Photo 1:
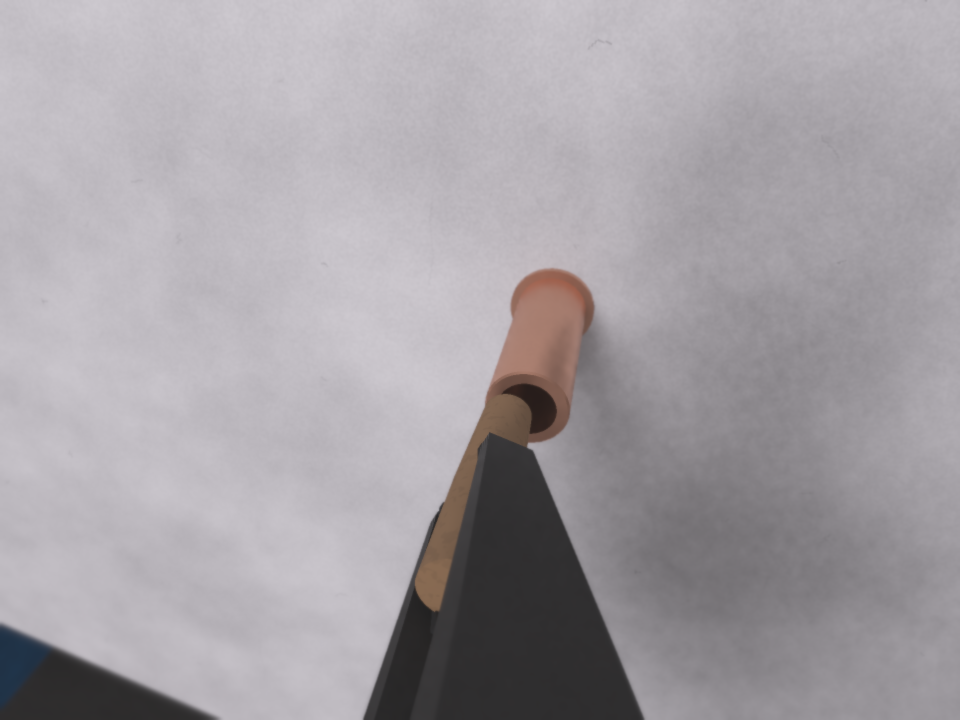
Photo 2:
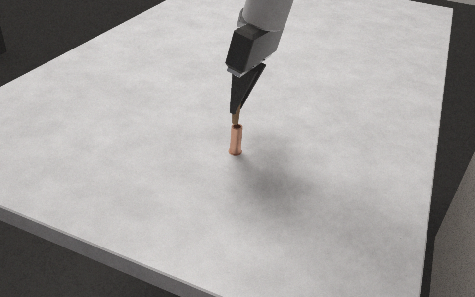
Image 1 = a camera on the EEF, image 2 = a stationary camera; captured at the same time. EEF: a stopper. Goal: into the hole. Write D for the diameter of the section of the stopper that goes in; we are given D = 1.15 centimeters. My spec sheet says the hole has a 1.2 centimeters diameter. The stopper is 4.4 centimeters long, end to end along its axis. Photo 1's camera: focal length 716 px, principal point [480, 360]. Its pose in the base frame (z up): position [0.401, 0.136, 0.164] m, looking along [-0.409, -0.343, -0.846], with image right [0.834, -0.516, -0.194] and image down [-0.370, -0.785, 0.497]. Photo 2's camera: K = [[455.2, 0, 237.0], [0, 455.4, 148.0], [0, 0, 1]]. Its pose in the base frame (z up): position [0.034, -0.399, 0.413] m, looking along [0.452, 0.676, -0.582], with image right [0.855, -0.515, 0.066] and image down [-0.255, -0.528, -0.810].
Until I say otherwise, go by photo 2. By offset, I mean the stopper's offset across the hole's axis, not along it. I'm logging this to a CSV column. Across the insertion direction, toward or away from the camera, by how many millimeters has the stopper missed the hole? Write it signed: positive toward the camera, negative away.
-1.4

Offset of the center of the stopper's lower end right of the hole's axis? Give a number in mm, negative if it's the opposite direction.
-3.2
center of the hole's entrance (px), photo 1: [526, 409]
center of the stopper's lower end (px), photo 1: [507, 414]
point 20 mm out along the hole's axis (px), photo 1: [510, 472]
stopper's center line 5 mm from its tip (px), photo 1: [503, 429]
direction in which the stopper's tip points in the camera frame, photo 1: [0.19, -0.50, 0.85]
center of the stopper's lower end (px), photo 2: [235, 123]
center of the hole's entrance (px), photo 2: [237, 126]
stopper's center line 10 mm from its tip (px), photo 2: [235, 117]
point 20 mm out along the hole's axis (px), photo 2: [238, 114]
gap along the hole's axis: 4.6 mm
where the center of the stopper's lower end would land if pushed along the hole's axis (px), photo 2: [235, 125]
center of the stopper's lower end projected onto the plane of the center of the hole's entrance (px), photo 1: [511, 401]
